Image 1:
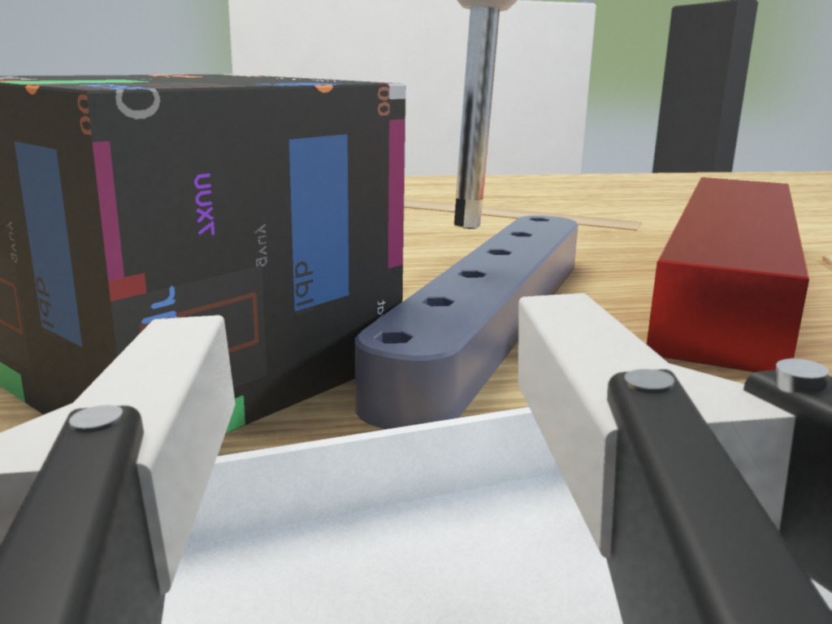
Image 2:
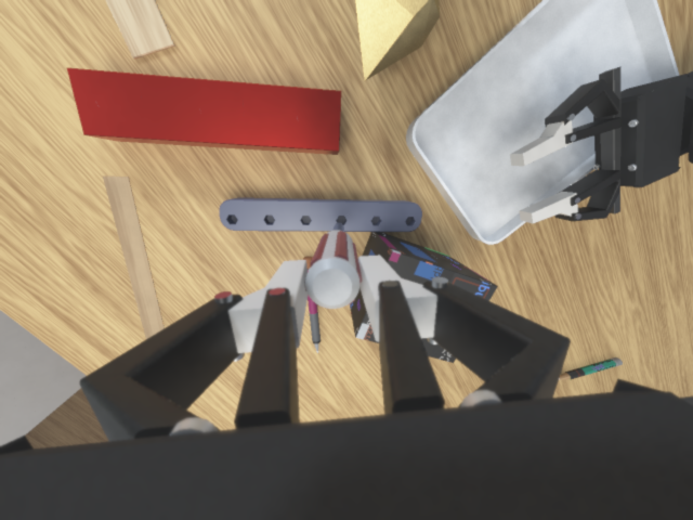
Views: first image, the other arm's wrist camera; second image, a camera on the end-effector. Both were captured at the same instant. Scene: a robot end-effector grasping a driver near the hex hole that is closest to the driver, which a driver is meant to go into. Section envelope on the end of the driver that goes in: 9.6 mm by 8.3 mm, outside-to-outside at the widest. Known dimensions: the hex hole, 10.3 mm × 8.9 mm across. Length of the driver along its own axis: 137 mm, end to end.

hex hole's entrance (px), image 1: (471, 273)
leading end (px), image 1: (466, 227)
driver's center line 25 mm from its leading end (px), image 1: (473, 153)
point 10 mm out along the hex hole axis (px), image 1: (473, 245)
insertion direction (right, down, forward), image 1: [-0.02, 0.95, 0.32]
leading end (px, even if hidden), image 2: (339, 227)
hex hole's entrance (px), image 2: (341, 220)
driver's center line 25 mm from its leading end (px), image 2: (338, 232)
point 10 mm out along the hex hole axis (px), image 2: (342, 222)
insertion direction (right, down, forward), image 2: [-0.07, -0.31, 0.95]
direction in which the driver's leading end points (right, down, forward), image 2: [-0.01, -0.29, 0.96]
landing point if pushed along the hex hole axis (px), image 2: (338, 224)
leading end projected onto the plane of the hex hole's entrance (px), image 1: (465, 270)

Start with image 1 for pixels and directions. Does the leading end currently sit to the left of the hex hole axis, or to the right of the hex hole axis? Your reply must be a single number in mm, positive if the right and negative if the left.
-2.4

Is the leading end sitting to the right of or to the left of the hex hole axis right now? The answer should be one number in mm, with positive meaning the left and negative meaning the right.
2.4

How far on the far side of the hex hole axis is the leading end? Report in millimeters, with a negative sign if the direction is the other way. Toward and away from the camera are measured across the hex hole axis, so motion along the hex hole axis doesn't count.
4.0

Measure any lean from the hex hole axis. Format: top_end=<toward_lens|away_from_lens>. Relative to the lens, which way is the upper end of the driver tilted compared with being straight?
top_end=away_from_lens

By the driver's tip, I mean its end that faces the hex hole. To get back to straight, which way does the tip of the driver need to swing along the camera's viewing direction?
Away from the camera

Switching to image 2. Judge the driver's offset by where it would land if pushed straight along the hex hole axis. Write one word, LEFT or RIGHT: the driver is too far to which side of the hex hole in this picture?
LEFT

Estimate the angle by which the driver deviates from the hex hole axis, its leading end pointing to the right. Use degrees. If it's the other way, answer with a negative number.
4

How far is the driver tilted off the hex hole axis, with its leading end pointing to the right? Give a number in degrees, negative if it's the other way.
4
